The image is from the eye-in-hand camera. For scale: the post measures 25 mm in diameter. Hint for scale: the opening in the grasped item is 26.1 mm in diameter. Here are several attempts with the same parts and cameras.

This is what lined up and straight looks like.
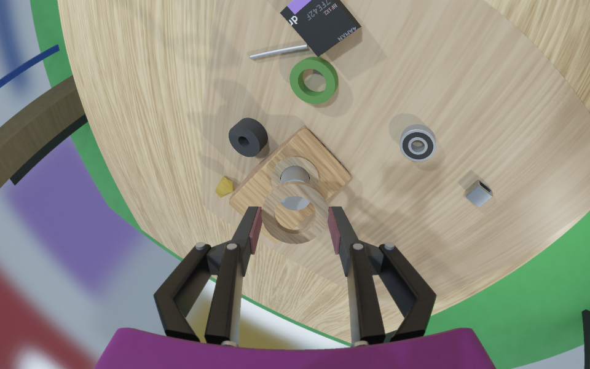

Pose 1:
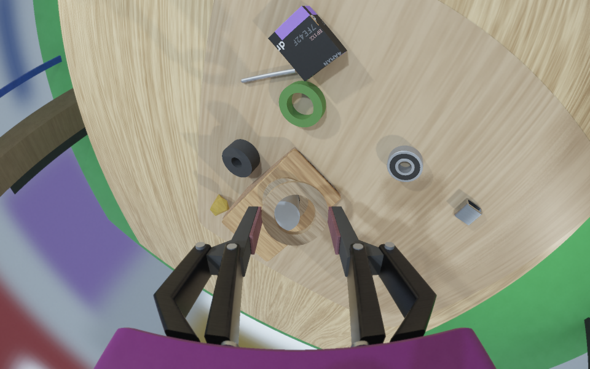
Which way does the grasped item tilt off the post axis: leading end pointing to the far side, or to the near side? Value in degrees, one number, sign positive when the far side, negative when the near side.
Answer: +4

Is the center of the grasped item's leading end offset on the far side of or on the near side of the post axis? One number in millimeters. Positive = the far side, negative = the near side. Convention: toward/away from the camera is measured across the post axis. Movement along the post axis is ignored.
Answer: -16
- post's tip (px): (283, 216)
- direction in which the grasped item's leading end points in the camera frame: [-0.05, -0.20, 0.98]

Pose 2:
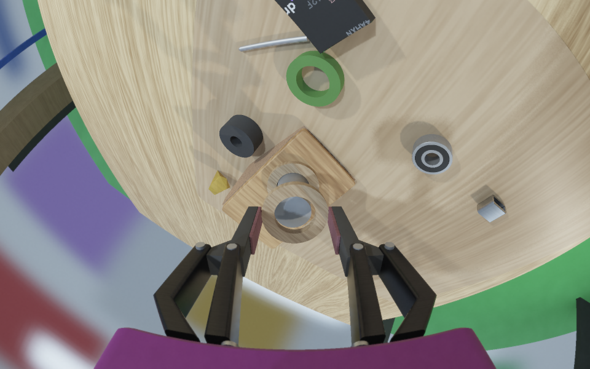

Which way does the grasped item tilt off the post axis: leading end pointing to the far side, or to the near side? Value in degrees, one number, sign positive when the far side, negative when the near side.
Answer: +5

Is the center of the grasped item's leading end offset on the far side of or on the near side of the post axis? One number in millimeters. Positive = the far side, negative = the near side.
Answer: -5
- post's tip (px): (292, 212)
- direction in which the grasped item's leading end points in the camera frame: [-0.05, -0.37, 0.93]

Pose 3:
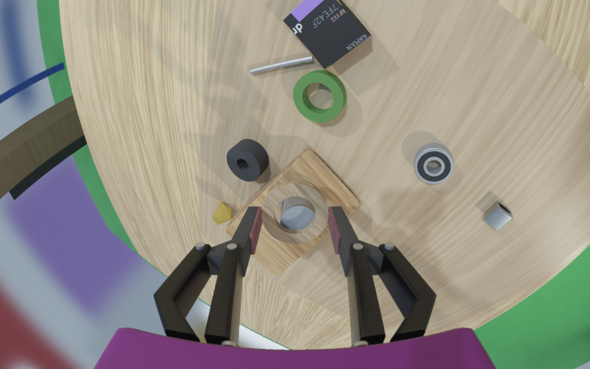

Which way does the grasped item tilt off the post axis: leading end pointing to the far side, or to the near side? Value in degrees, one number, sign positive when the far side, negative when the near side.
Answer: -6

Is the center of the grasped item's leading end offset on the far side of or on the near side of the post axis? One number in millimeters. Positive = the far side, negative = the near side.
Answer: -9
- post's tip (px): (299, 224)
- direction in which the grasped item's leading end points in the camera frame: [0.00, -0.33, 0.94]

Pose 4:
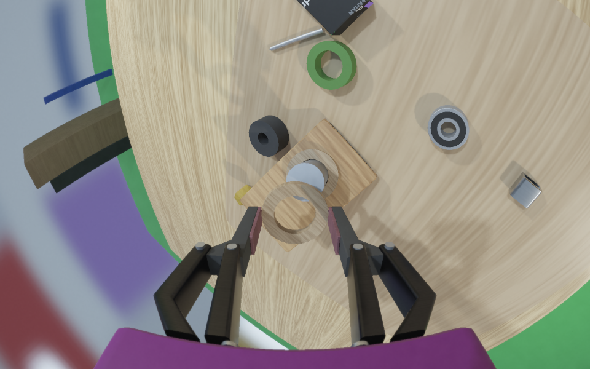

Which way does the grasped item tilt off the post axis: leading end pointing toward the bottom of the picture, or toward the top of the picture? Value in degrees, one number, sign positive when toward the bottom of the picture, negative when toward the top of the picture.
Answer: -10

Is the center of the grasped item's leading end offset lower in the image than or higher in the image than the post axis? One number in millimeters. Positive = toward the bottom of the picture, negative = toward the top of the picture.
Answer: +18
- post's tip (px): (305, 182)
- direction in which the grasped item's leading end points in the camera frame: [0.00, -0.33, 0.94]

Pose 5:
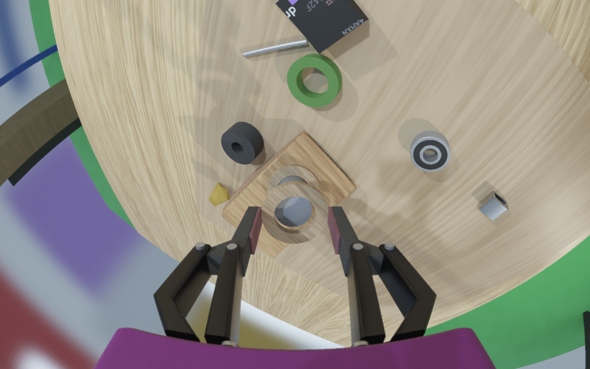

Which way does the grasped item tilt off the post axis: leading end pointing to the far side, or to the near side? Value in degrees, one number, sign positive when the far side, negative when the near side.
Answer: -1

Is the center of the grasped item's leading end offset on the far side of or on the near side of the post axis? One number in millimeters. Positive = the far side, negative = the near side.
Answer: -2
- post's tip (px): (293, 210)
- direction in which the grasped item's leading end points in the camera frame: [-0.05, -0.35, 0.94]

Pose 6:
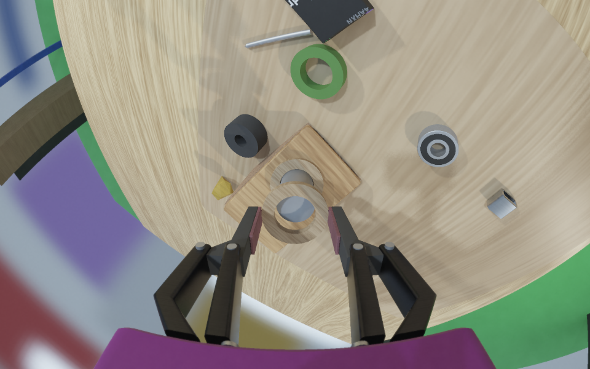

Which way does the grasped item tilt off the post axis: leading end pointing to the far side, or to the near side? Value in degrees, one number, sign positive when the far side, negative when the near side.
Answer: +1

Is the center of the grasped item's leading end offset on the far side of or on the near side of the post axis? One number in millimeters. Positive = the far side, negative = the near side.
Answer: +3
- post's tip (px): (295, 205)
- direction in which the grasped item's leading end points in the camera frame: [0.00, -0.33, 0.94]

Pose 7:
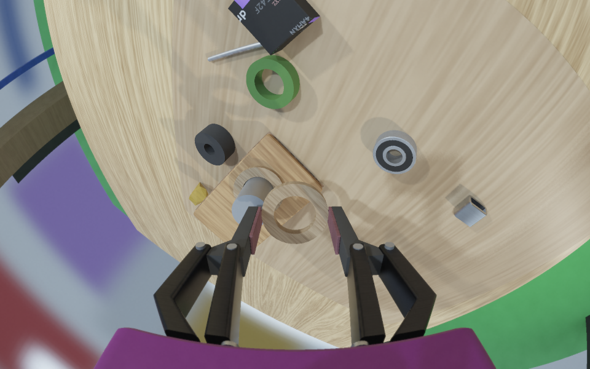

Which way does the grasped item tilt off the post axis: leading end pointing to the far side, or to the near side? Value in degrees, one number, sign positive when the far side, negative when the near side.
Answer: +1

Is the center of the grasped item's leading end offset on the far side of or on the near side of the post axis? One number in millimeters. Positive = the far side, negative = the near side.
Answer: -11
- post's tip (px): (249, 212)
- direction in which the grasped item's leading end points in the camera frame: [0.00, -0.33, 0.94]
